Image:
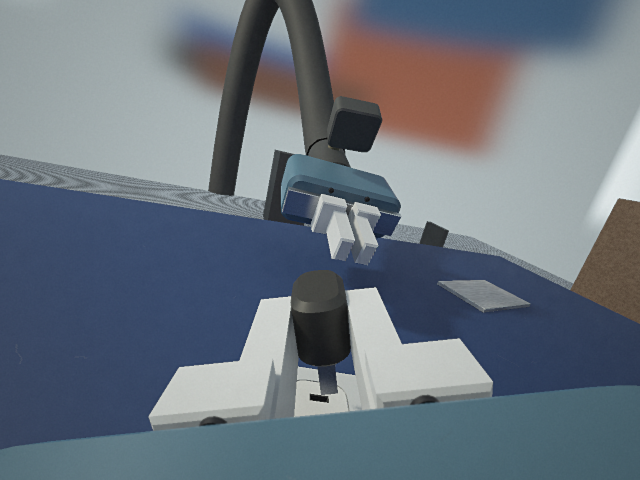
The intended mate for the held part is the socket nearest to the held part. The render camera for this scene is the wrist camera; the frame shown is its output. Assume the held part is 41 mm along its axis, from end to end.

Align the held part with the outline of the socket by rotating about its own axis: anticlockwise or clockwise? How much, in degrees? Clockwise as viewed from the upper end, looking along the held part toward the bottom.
2° anticlockwise
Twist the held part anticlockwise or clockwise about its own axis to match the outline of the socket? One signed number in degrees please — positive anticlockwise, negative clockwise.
2
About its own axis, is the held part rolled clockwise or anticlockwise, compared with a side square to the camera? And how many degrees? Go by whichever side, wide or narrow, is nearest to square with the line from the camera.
2° clockwise
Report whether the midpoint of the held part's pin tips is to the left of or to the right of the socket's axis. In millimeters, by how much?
0.0 mm
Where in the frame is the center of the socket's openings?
(320, 411)
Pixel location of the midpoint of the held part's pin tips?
(328, 380)
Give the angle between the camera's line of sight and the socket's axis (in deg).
45
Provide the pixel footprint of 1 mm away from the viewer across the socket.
2.0
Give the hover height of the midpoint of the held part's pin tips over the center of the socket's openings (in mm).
15.0
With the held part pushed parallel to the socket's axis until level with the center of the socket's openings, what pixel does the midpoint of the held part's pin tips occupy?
(320, 410)
